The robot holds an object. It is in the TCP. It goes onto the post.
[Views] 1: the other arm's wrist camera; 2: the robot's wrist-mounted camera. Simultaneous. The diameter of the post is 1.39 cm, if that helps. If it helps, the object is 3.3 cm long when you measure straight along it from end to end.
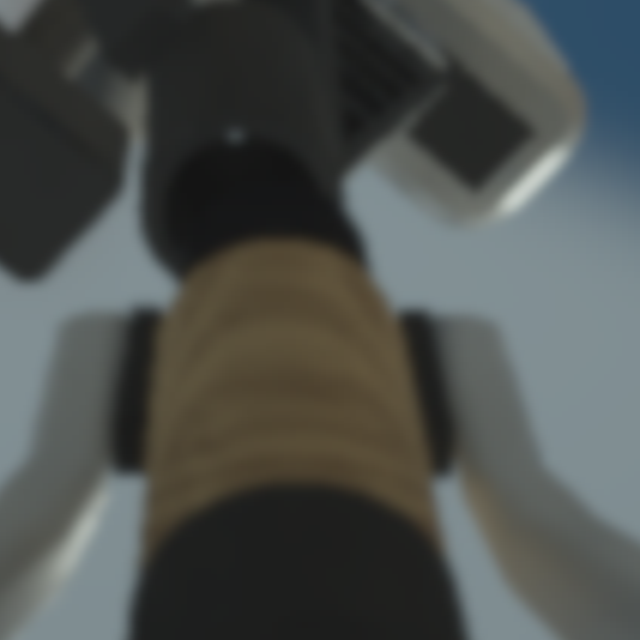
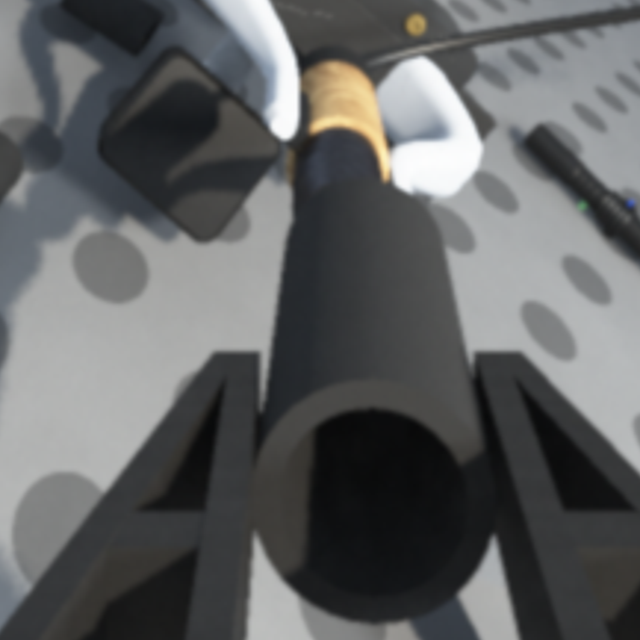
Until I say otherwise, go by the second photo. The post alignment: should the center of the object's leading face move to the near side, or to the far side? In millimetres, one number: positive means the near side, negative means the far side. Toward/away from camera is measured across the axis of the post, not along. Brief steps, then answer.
The second photo: leading end at (364, 256), post at (340, 220)
The first photo: leading end at (242, 210), post at (273, 247)
Let g be the gap along the axis, d the offset away from the second photo's camera, and s the offset to the right in the second photo
s ≈ 2.5 mm
In the second photo it looks 3.9 mm out along the axis: 0.46 g + 0.89 d - 0.02 s = 3.9
In the first photo it looks -2.5 mm across the axis (right is positive): 0.77 d + 0.64 s = -2.5
Solving: g = 18.9 mm, d = -5.3 mm
=> -5.3
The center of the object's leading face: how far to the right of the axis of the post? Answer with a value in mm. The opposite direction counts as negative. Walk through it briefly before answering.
Leading end at (364, 256), post at (340, 220)
Gap along the axis ≈ 19.2 mm
Pushed straight on, it lands at (355, 179)
Its miss has a component of 18.4 px right
Scale that way ≈ 7.29 px/mm
Offset = 18.4 / 7.29 = 2.5 mm
=> 2.5
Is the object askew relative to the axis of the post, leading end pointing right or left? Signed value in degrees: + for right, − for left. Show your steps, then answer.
Leading end at (364, 256)
30 mm back along its center line: (372, 467)
If it were straight, that would be at (387, 467)
The difference has a component of 15.6 px left
At about 12.65 px/mm, that's 15.6 / 12.65 = 1.2 mm
Its tail end leans asin(1.2 / 30) = 2° that way, so its leading end points right
=> 2
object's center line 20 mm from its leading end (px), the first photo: (235, 124)
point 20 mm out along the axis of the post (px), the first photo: (267, 148)
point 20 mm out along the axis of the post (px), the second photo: (346, 310)
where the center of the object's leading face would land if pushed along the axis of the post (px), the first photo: (244, 314)
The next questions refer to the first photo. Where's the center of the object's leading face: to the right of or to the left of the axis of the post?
left
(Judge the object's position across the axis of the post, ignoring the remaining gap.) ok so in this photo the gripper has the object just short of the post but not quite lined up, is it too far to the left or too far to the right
too far to the left
